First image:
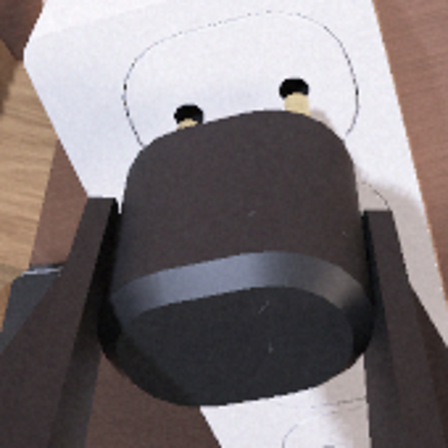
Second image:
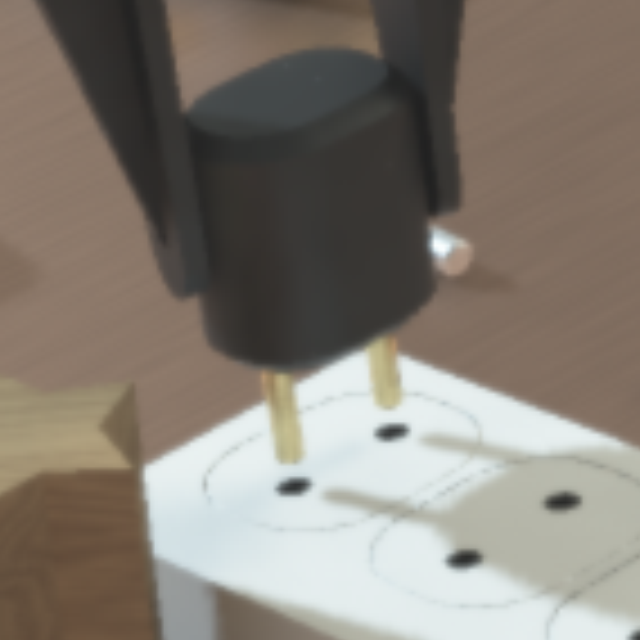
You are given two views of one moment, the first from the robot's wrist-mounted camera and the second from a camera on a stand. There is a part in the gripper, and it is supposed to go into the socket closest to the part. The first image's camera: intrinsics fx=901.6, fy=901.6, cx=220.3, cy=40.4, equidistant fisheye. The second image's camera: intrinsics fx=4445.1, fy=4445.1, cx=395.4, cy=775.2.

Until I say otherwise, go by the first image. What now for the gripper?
It's lined up and straight, so guide it straight in.
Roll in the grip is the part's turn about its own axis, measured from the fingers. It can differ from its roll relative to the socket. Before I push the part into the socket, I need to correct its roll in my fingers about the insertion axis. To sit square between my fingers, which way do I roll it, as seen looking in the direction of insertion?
Clockwise
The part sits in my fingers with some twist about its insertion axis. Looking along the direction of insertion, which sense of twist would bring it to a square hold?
Clockwise
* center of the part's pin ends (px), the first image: (242, 116)
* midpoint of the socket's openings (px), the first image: (241, 103)
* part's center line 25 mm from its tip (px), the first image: (239, 210)
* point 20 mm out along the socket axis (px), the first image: (239, 173)
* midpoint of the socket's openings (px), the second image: (343, 459)
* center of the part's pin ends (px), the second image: (340, 431)
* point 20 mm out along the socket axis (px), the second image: (324, 334)
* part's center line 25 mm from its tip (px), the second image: (316, 274)
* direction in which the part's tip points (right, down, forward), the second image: [0.13, 0.83, 0.54]
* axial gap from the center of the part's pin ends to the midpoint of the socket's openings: 4.3 mm
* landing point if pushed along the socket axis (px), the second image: (344, 457)
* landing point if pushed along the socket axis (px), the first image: (242, 102)
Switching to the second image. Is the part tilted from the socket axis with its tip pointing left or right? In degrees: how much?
0 degrees
